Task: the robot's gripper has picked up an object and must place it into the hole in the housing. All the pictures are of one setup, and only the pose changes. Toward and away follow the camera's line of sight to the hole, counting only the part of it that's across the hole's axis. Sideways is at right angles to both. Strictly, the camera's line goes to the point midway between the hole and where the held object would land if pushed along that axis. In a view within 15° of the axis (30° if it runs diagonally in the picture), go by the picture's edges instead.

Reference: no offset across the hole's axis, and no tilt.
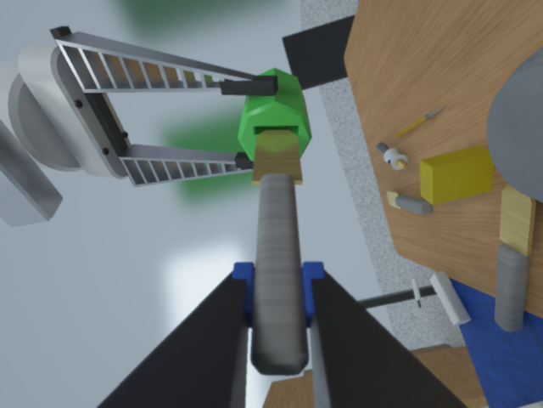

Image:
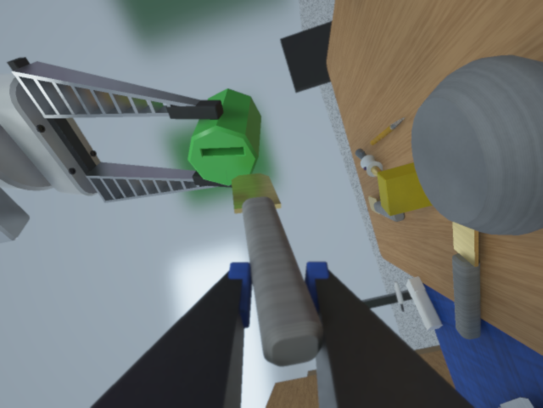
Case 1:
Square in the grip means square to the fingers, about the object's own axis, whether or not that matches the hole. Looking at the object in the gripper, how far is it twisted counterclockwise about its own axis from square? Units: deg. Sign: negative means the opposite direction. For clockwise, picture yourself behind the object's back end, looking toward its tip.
1.6

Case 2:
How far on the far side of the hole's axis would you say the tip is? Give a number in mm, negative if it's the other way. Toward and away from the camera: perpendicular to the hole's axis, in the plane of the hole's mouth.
10.4

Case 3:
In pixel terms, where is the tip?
(249, 175)

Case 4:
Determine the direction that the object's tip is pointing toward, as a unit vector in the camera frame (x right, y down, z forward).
[-0.16, -0.44, 0.88]

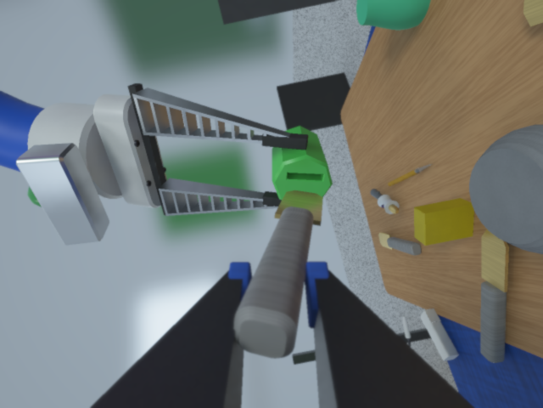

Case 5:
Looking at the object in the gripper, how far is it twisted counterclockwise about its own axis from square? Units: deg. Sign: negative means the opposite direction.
-6.8

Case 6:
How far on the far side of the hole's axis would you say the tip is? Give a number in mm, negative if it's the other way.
-1.5

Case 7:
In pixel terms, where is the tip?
(305, 192)

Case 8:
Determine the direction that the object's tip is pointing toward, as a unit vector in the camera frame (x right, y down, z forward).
[0.20, -0.32, 0.93]

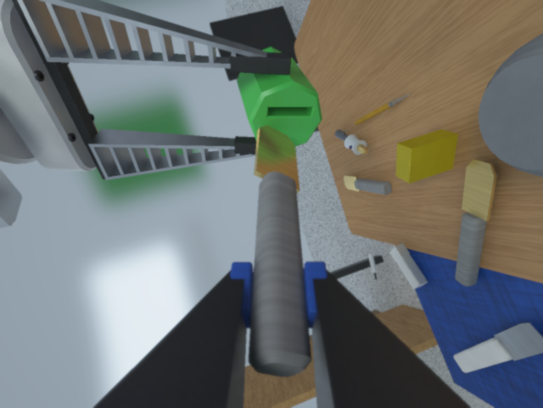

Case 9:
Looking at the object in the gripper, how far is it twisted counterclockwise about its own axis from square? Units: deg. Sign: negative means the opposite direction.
-31.1

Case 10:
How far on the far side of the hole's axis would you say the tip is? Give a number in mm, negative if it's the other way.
5.5

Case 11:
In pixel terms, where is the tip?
(276, 131)

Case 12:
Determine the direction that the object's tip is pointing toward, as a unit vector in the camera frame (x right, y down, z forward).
[0.01, -0.69, 0.72]

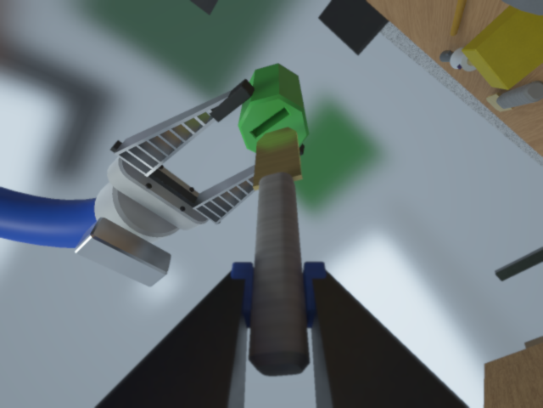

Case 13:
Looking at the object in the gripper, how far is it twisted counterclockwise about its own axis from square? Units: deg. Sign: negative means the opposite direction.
16.6

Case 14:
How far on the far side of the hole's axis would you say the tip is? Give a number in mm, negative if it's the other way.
0.1

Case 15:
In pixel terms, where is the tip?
(276, 131)

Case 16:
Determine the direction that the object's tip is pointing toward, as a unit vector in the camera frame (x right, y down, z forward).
[0.01, -0.69, 0.72]

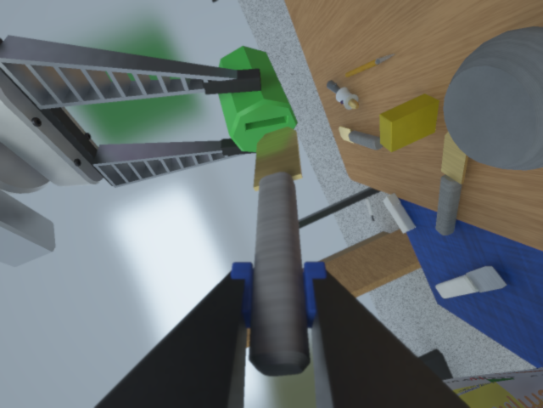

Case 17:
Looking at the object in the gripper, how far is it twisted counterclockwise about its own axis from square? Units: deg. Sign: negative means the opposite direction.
19.0

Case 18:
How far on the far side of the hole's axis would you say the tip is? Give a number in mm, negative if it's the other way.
-2.3

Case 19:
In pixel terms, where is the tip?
(276, 131)

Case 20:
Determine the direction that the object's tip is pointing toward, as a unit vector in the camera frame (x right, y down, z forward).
[0.01, -0.69, 0.72]

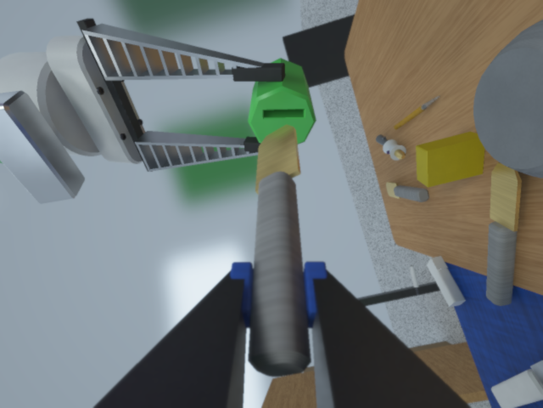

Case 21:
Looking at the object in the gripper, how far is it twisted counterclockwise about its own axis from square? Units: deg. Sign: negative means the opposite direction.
31.5

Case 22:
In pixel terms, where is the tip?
(276, 131)

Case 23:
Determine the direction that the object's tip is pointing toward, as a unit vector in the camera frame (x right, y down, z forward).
[0.01, -0.69, 0.72]

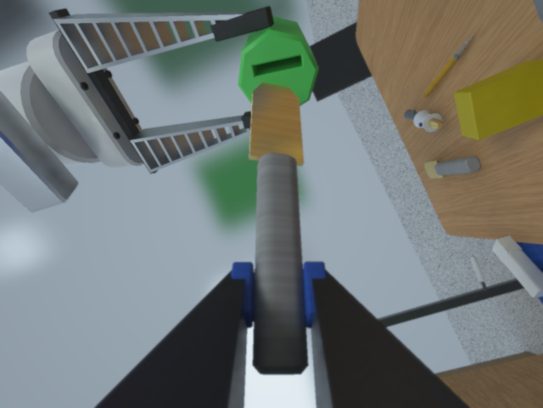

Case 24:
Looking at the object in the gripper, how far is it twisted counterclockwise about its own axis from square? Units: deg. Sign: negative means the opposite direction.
-13.9

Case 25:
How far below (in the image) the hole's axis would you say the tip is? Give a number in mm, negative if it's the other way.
5.3

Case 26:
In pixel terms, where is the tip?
(275, 85)

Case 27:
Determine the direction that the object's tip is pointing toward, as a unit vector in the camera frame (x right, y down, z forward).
[0.00, -0.87, 0.49]
